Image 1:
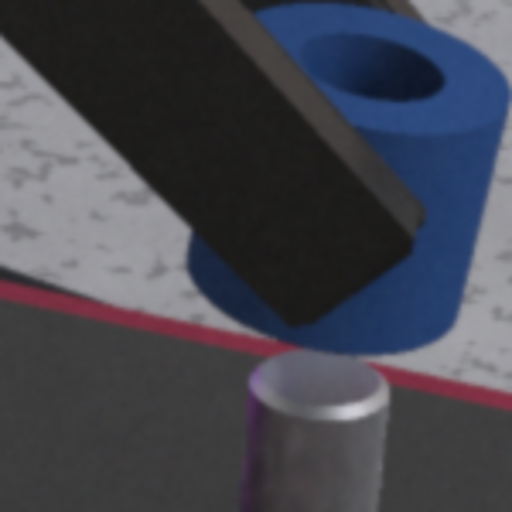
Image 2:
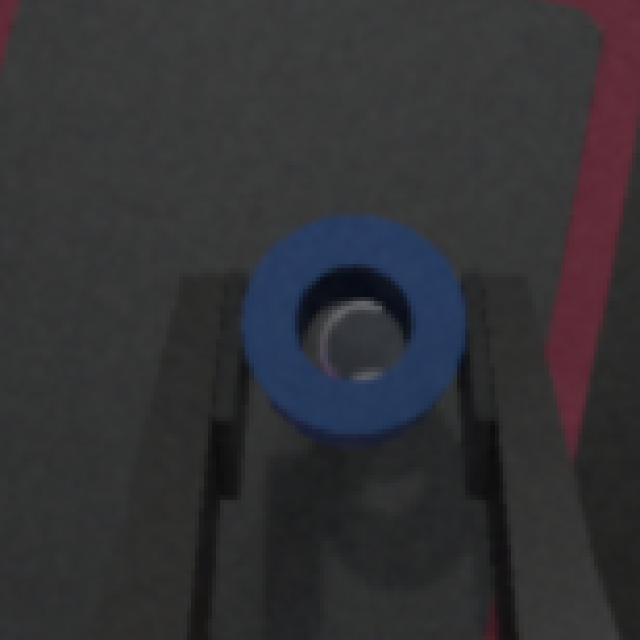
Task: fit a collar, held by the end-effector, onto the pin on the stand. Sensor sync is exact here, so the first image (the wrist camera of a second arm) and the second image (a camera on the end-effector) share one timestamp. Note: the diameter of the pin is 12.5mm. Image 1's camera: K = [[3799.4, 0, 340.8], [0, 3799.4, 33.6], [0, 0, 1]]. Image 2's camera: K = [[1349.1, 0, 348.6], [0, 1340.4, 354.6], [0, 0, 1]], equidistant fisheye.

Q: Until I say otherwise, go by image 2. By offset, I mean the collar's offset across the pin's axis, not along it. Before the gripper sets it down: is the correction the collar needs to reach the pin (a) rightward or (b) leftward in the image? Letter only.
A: a

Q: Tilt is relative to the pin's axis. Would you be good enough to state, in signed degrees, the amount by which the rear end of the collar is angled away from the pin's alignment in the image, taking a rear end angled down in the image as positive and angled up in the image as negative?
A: -7°

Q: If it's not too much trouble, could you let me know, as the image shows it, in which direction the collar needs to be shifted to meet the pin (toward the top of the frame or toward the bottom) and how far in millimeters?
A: Toward the top of the frame, 0.7 mm
